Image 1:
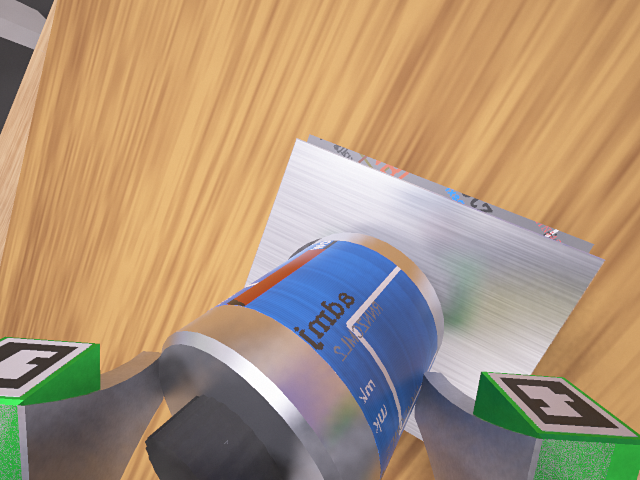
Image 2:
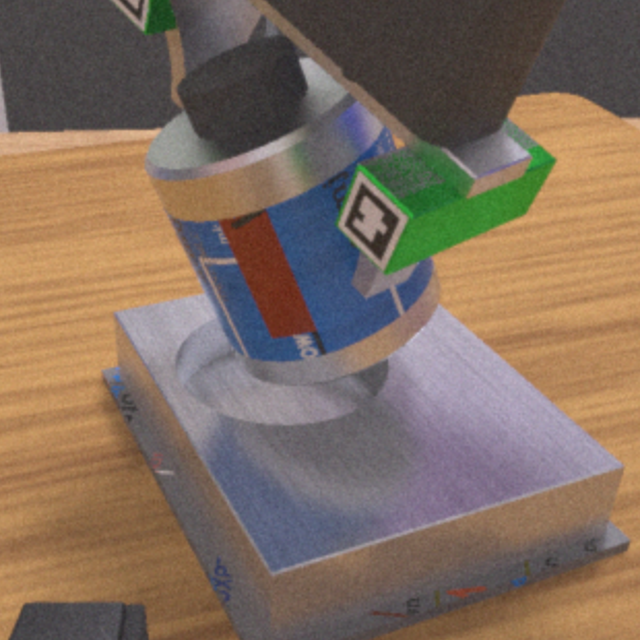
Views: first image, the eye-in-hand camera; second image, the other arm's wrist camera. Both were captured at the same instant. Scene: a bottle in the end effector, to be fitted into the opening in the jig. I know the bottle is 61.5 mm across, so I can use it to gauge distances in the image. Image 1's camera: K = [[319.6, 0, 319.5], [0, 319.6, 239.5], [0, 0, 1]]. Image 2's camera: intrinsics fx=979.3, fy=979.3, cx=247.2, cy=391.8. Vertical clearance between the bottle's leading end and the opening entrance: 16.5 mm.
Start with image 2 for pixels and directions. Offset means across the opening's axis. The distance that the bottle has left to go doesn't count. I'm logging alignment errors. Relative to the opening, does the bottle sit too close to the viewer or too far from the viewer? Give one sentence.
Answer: It sits too close to the viewer.
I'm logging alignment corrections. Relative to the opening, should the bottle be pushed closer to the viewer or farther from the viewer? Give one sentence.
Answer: It should be pushed farther from the viewer.
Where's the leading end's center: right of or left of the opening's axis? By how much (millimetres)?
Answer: 16.0 mm right
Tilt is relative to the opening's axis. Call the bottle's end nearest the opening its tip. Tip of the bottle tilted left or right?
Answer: Right
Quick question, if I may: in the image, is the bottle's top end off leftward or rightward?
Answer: It is off 22.1° leftward.
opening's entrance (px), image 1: (338, 306)
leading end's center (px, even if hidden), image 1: (363, 304)
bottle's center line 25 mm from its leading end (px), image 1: (329, 343)
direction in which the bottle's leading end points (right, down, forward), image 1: [0.55, -0.36, 0.75]
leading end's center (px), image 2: (338, 321)
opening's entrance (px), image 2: (281, 360)
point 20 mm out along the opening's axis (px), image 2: (283, 302)
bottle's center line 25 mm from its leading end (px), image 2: (308, 248)
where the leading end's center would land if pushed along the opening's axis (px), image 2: (335, 369)
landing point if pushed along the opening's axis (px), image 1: (370, 292)
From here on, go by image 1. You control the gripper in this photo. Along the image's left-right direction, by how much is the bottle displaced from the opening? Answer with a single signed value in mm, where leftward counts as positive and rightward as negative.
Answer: -14.6 mm
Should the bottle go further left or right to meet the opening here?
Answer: left
